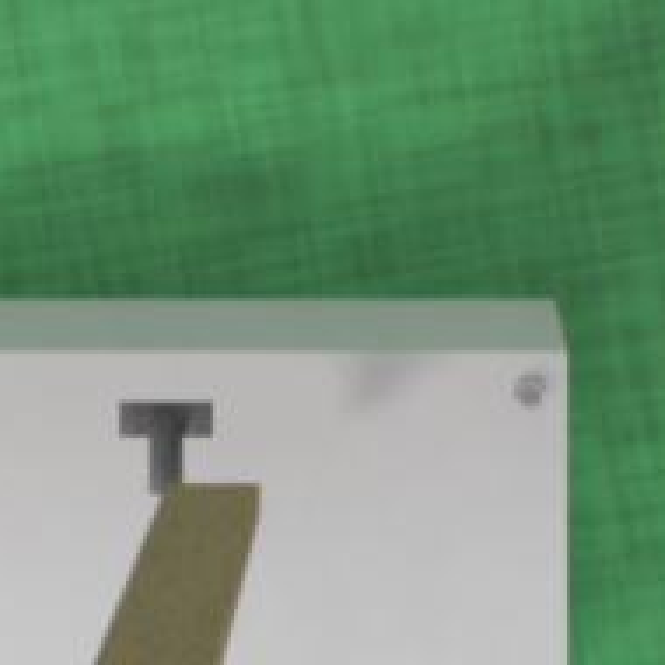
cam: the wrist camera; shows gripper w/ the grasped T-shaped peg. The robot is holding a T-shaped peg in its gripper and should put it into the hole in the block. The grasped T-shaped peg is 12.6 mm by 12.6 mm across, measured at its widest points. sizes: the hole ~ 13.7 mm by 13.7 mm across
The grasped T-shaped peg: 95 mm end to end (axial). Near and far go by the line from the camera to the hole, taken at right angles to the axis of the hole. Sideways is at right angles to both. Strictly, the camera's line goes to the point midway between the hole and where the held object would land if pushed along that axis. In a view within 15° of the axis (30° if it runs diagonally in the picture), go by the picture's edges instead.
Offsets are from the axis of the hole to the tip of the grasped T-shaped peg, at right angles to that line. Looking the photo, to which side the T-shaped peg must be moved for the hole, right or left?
Left
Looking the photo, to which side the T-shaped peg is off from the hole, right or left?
Right
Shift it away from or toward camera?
Toward
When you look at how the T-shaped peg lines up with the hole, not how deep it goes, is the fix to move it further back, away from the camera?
No
